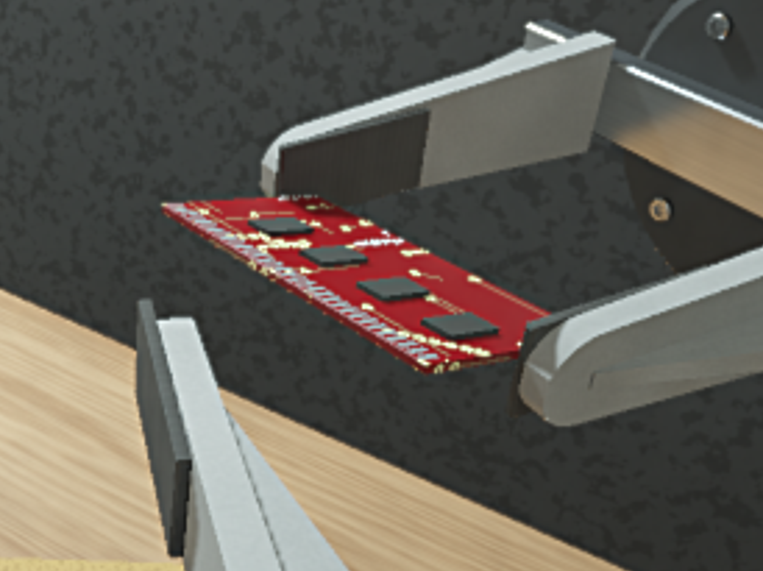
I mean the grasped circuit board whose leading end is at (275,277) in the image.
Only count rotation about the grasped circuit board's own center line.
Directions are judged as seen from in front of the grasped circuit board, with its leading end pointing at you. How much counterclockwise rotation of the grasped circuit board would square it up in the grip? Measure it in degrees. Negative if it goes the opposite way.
-5
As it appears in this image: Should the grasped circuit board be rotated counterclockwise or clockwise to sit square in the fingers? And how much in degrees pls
Clockwise, 5 degrees
